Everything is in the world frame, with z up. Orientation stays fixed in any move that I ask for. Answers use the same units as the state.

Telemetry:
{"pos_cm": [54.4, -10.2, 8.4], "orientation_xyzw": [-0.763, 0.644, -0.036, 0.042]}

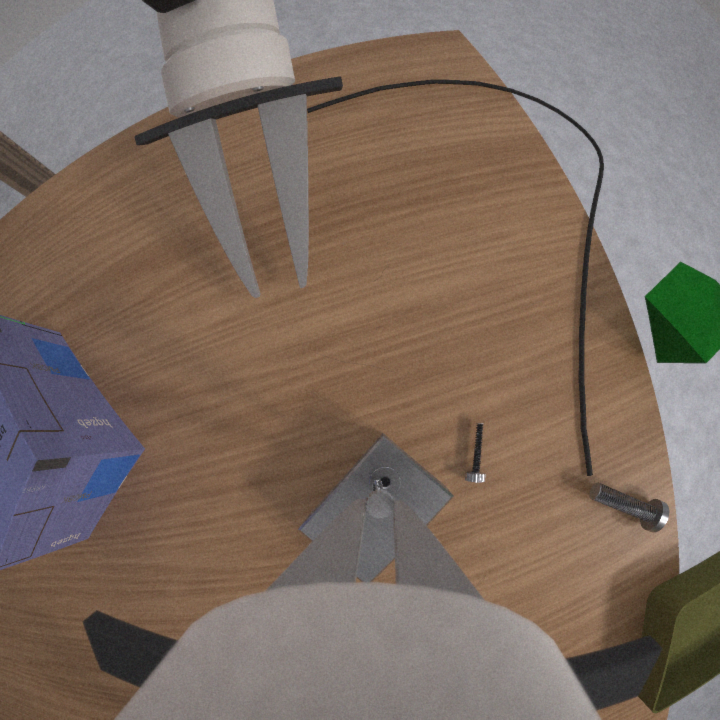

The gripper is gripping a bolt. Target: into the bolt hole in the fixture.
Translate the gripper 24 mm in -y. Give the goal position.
[54.4, -12.6, 8.4]
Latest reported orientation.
[-0.763, 0.644, -0.036, 0.042]
